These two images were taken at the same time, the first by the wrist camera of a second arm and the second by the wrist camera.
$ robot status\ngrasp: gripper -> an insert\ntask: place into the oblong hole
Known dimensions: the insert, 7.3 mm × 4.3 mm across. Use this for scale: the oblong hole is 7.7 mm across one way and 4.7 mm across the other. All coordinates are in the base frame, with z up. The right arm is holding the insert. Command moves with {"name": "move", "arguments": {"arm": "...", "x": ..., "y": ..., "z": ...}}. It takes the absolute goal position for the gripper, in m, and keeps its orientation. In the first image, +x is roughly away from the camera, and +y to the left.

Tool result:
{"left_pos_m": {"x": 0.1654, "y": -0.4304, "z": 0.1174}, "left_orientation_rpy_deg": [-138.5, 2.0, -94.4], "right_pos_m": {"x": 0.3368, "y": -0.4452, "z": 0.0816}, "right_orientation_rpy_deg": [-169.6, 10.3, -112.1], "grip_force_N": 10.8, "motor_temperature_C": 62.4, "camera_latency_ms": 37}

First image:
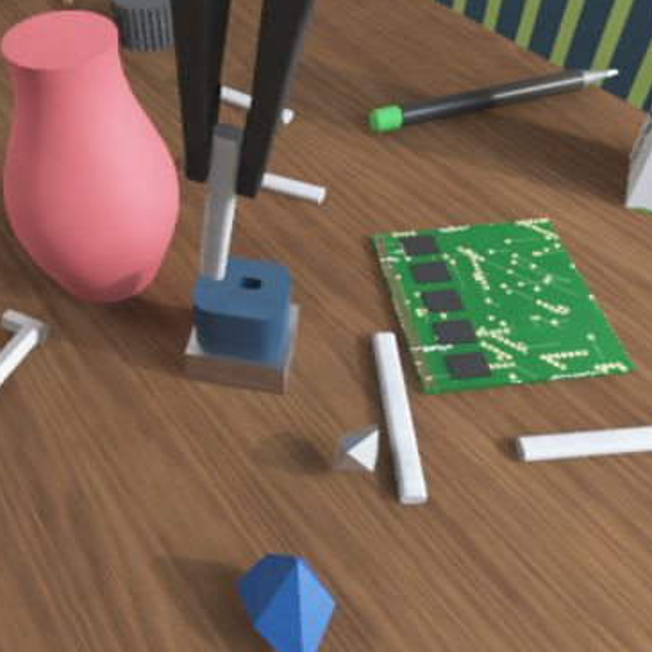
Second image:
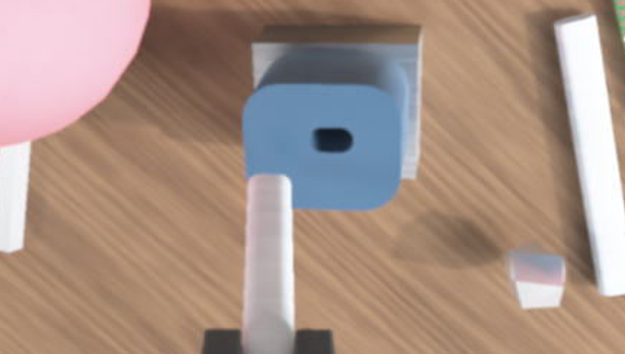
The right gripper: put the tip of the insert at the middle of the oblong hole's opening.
{"name": "move", "arguments": {"arm": "right", "x": 0.3386, "y": -0.4563, "z": 0.0736}}
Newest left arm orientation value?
[-138.5, 2.0, -94.4]
